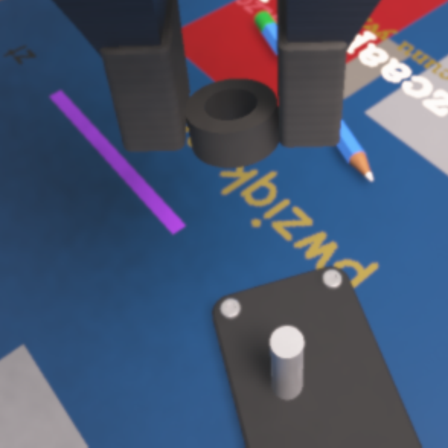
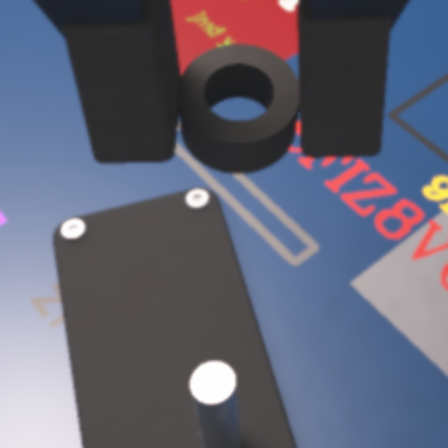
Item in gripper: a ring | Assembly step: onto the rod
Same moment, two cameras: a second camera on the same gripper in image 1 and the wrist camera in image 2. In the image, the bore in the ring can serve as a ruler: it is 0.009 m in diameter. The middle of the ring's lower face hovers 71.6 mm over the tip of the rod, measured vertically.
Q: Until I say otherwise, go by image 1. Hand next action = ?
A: Tilt the ring's top 4° to the right and 9° nearer to the camera, pivoting on its lower end. Move the ring 0.009 m to the right and 0.002 m nearer to the camera. Then push it straight on.
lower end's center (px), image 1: [236, 139]
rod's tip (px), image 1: [287, 341]
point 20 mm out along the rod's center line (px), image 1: [286, 299]
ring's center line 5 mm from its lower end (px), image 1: [232, 116]
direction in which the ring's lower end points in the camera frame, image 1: [0.07, 0.82, 0.56]
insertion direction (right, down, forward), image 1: [0.00, 0.73, 0.69]
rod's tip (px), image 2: [213, 382]
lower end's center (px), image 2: [238, 125]
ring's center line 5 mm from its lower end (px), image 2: [238, 103]
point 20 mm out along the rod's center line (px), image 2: [204, 324]
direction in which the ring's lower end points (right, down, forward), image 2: [-0.07, 0.61, 0.79]
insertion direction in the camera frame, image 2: [0.00, 0.73, 0.69]
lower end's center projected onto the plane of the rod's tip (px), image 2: [259, 389]
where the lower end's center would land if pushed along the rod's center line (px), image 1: [251, 336]
